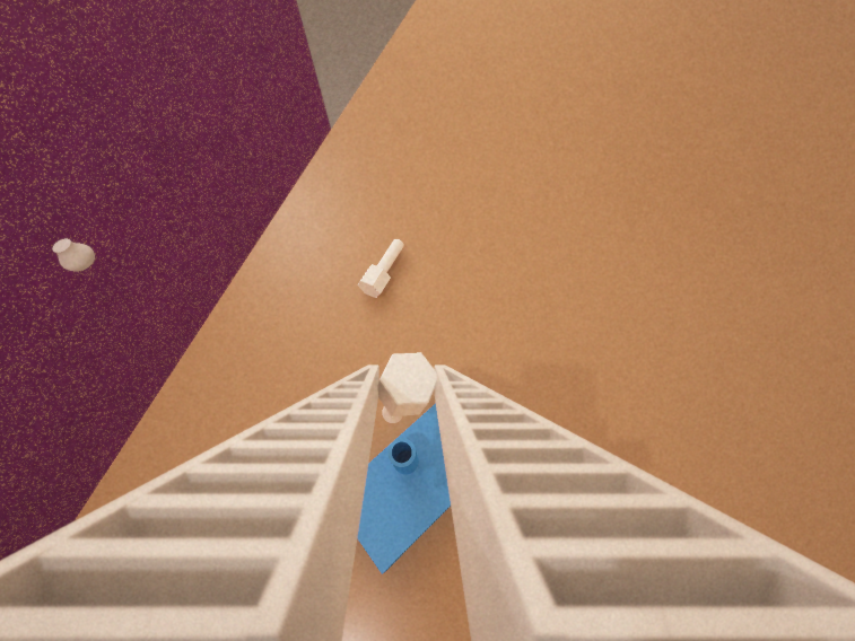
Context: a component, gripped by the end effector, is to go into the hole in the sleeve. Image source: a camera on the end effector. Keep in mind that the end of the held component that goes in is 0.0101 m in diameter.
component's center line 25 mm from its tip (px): [399, 399]
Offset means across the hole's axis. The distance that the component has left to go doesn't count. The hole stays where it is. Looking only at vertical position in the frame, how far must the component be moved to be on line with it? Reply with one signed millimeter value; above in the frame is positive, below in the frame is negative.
-10.6 mm
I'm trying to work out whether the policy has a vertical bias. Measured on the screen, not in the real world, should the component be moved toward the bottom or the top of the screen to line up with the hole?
Bottom
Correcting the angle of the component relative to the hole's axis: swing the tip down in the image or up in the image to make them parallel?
down
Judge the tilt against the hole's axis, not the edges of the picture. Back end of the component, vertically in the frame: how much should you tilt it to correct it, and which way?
2°, up
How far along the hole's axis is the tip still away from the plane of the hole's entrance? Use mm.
Can't tell exactly when looking along the axis: roughly 35 to 58 mm. A side view would help.
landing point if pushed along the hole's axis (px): [400, 433]
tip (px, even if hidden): [392, 412]
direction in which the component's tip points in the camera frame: [-0.15, 0.45, 0.88]
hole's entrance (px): [401, 452]
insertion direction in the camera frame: [0.08, 0.49, 0.87]
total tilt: 13°
